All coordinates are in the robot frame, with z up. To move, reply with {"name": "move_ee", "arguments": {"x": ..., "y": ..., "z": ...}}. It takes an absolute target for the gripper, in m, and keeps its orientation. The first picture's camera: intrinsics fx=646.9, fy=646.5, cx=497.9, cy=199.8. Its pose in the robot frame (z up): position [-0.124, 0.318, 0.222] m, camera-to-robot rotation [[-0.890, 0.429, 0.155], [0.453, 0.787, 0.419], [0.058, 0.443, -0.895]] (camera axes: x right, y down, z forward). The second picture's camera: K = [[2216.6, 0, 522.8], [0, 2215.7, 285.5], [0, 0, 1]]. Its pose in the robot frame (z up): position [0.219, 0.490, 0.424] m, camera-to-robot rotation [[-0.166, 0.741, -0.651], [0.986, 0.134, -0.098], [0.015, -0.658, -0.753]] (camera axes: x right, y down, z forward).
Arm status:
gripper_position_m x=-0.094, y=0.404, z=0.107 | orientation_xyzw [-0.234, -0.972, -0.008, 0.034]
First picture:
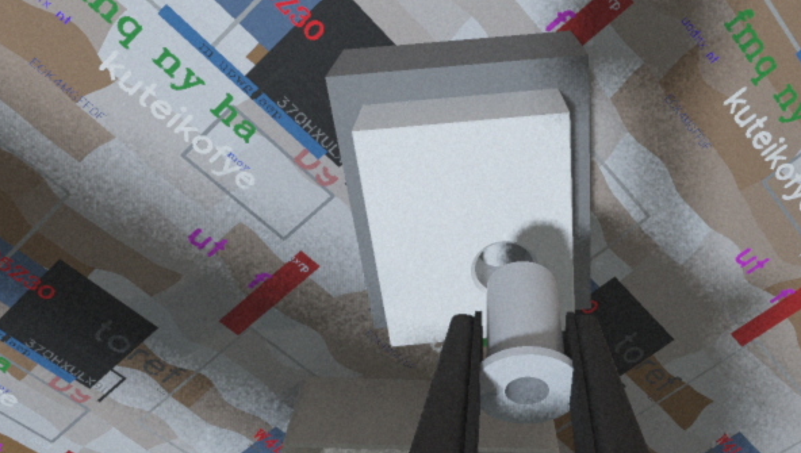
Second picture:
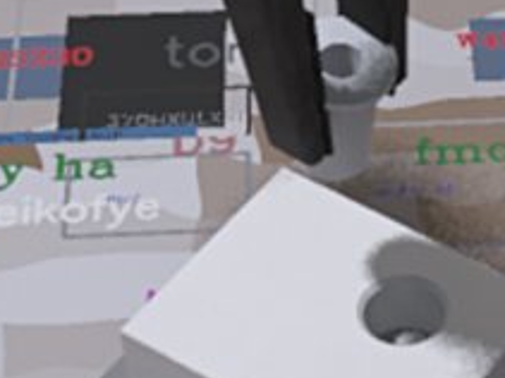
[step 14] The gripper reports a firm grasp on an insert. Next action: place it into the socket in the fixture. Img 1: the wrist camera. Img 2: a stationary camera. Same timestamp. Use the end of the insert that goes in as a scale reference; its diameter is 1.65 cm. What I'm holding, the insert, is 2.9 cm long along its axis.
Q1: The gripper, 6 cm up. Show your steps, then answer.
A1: Now at x=-0.094, y=0.404, z=0.107
Move by x=0.000, y=0.000, z=0.060
x: -0.094 + 0.000 = -0.094
y: 0.404 + 0.000 = 0.404
z: 0.107 + 0.060 = 0.167
Answer: {"name": "move_ee", "arguments": {"x": -0.094, "y": 0.404, "z": 0.167}}
